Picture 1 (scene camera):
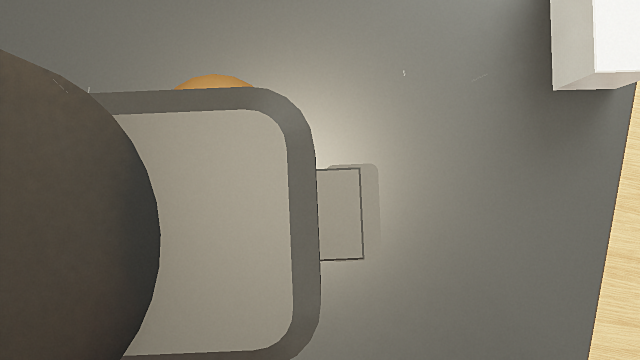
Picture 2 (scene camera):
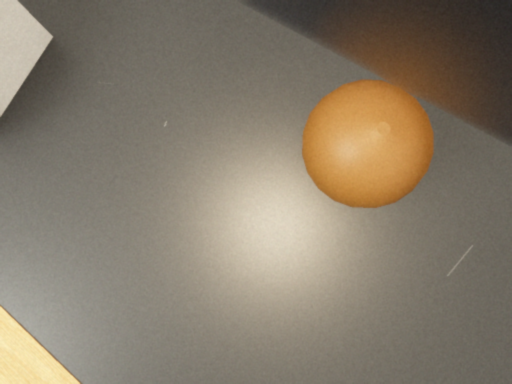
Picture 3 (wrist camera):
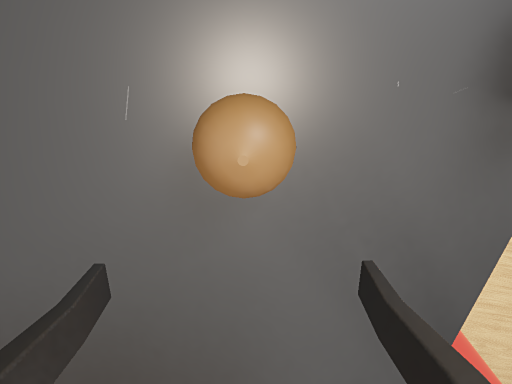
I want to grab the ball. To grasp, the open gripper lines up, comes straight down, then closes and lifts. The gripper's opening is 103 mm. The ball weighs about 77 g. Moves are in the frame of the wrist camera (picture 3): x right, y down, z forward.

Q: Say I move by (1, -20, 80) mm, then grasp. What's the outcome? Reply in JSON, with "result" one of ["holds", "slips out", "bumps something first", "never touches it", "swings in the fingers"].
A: {"result": "never touches it"}

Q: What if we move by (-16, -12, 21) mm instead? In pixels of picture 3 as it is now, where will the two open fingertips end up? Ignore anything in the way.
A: (94, 243) and (312, 240)

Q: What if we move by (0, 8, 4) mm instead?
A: (112, 297) and (357, 294)
